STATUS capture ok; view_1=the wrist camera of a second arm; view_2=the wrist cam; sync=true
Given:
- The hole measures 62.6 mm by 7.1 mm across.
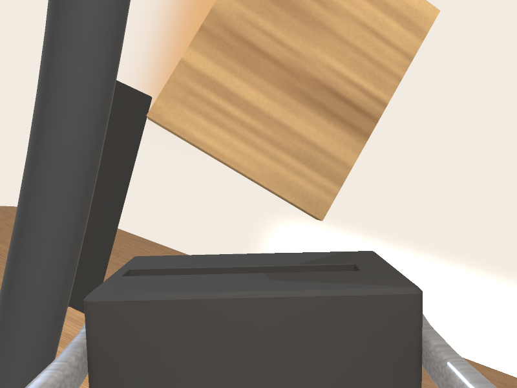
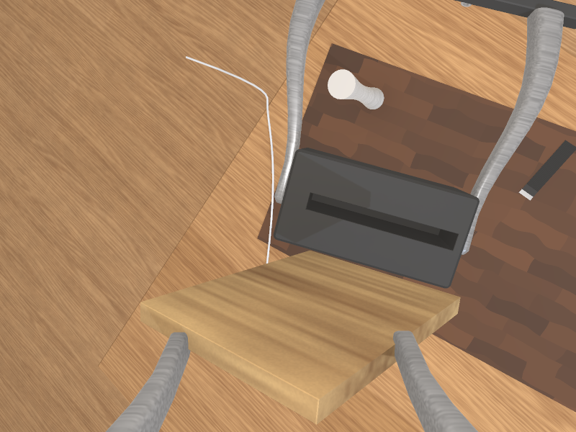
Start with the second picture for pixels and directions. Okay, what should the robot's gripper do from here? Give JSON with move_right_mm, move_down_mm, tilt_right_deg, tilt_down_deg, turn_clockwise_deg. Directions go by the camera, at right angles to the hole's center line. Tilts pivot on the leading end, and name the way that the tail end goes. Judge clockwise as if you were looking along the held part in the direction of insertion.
{"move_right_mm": 2.9, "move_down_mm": -16.8, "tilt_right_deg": 32, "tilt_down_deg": 0, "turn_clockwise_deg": 9}
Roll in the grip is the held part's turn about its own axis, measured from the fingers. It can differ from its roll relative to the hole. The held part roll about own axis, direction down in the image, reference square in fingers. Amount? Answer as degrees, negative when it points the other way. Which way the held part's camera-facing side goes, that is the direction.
7
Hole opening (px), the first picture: (241, 269)
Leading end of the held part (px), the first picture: (236, 171)
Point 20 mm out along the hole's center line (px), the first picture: (239, 196)
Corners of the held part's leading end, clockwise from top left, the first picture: (146, 115), (322, 221), (316, 219), (147, 119)
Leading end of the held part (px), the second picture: (376, 278)
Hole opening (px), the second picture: (381, 221)
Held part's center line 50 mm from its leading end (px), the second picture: (289, 318)
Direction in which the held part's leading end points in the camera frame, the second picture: [0.64, -0.13, 0.76]
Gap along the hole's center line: 26.1 mm
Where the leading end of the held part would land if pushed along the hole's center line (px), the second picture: (372, 260)
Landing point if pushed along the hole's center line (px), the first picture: (238, 255)
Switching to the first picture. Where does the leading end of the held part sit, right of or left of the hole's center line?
Left
